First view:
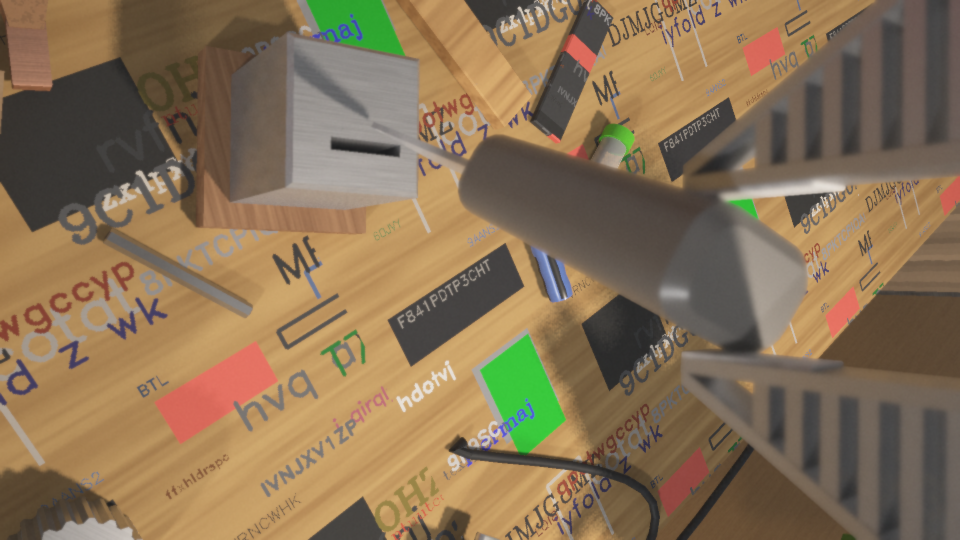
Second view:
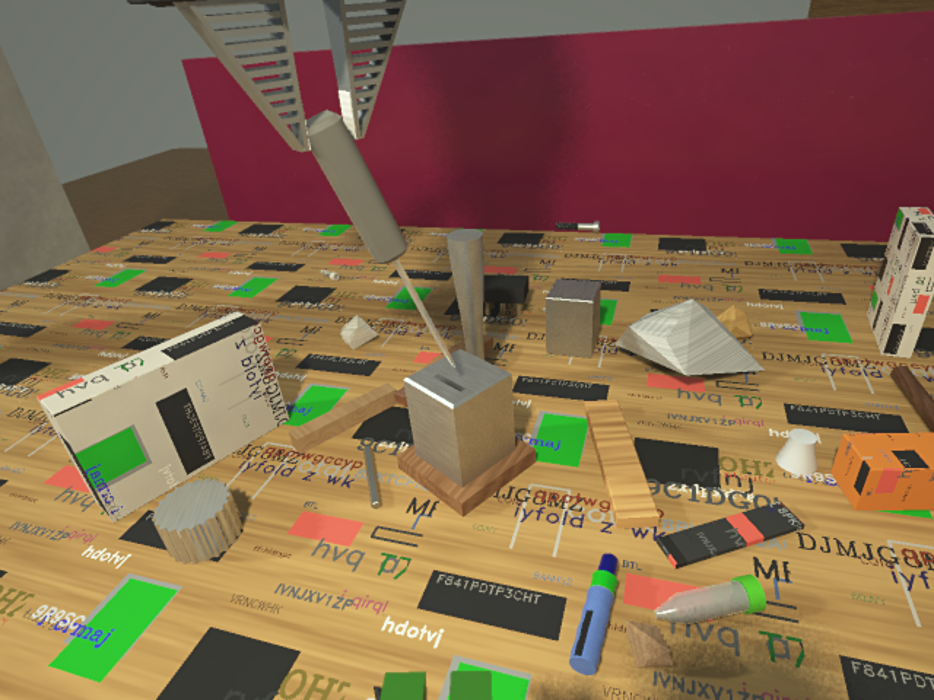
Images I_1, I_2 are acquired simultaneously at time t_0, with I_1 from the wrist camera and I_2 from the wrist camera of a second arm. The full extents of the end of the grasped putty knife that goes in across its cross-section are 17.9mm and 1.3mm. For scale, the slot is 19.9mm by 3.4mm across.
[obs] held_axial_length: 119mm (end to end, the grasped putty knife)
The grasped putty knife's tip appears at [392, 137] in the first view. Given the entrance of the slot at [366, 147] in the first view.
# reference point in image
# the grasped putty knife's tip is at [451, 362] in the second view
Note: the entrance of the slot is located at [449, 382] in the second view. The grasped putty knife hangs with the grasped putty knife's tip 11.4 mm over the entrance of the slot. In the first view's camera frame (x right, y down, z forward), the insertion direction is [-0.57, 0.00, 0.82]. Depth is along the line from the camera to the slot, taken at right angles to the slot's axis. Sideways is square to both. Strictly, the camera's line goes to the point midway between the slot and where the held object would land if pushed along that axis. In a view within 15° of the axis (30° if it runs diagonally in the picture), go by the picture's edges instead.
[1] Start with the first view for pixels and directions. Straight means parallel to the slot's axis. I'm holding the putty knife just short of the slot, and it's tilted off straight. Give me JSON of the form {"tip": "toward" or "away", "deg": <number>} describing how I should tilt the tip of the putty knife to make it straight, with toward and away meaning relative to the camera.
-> {"tip": "toward", "deg": 13}

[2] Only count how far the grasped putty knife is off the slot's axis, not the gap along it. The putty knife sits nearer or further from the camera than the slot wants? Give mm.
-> Further, 2.0 mm.

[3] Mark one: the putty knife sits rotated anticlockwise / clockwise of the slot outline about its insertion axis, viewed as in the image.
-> clockwise

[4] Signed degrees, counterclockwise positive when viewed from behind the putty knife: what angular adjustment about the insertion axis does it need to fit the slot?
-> +21

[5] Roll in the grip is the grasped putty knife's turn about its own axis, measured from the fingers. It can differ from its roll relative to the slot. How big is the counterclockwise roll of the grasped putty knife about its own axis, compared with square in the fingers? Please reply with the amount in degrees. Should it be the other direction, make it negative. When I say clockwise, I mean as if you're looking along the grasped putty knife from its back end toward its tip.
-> -22

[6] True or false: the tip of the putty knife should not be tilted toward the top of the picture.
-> True

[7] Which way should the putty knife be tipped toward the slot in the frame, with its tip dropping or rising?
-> dropping

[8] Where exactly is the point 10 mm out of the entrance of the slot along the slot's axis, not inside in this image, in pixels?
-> [384, 141]

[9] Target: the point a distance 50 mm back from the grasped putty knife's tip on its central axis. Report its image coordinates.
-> [479, 174]

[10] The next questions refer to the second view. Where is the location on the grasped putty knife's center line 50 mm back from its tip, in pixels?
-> [404, 277]

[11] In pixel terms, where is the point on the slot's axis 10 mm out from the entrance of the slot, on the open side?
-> [447, 365]

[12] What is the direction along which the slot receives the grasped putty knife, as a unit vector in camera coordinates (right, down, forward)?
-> [0.07, 0.85, 0.52]

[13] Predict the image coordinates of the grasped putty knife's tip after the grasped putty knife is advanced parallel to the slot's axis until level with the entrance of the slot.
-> [453, 382]

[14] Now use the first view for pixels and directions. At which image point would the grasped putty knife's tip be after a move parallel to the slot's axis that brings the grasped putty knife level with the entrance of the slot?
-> [372, 143]

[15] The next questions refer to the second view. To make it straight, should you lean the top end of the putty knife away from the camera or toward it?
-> away

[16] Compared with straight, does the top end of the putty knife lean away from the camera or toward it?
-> toward
